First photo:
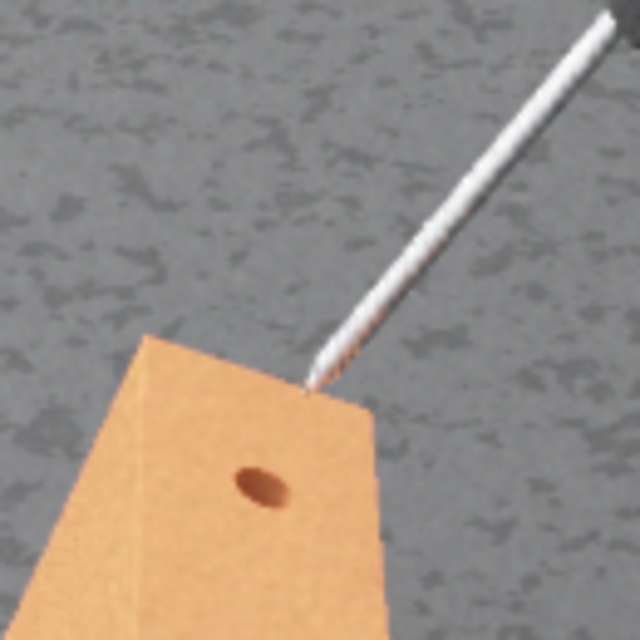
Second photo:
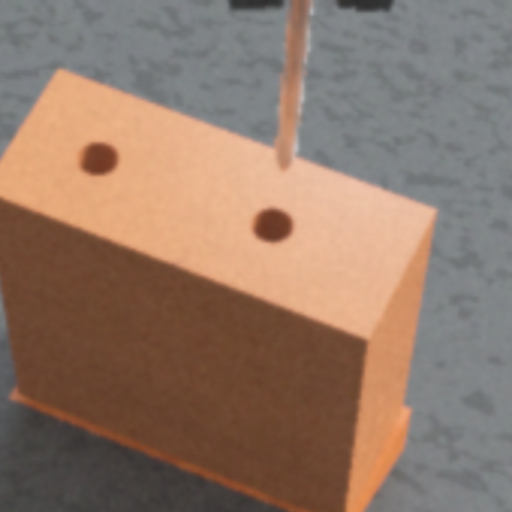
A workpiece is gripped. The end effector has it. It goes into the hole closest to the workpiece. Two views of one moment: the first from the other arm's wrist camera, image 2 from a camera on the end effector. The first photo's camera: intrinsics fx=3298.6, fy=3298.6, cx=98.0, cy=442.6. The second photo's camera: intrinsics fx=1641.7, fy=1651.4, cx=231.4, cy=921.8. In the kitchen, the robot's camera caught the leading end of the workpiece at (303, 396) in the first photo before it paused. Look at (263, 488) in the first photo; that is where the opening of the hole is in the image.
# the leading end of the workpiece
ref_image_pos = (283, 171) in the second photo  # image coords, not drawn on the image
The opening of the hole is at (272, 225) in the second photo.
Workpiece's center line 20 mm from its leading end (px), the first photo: (482, 181)
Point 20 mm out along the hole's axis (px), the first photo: (375, 265)
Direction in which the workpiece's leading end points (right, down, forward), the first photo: [-0.59, 0.73, 0.35]
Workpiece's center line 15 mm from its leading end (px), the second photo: (291, 92)
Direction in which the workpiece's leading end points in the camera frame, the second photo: [-0.02, 0.03, 1.00]
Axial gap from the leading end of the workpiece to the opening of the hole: 8 mm
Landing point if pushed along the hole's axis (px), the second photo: (280, 227)
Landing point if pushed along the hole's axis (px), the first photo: (261, 480)
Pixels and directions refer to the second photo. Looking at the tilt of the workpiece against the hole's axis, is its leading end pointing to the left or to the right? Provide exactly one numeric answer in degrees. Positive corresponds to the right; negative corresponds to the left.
-1
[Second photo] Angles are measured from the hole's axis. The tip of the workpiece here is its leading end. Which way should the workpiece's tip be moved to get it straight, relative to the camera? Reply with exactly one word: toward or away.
toward
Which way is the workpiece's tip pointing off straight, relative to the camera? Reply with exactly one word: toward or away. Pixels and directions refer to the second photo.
away
